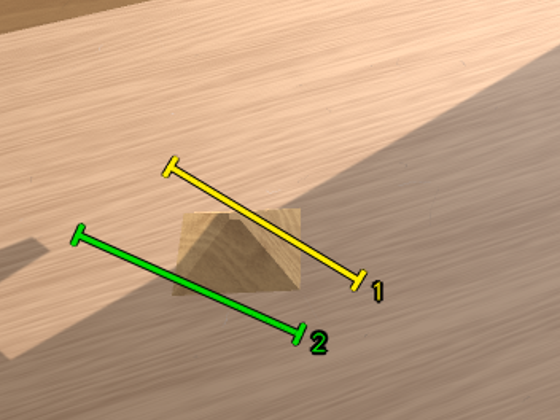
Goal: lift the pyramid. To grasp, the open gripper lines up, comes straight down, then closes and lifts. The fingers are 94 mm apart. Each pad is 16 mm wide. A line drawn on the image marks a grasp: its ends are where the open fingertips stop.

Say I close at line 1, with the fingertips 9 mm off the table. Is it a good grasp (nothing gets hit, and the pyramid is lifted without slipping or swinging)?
No
